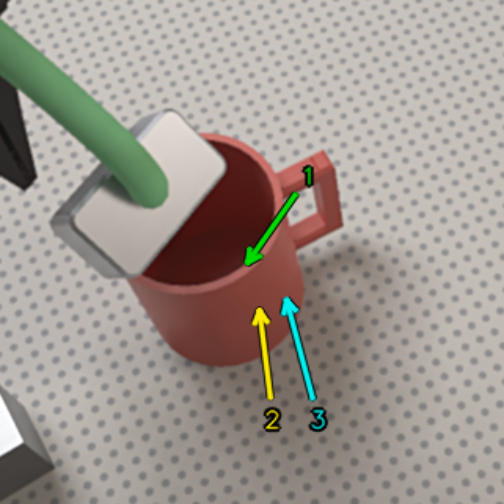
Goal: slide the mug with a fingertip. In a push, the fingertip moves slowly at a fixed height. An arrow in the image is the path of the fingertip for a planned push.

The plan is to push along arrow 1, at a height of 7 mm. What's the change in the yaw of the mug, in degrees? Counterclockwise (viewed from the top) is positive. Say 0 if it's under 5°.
0
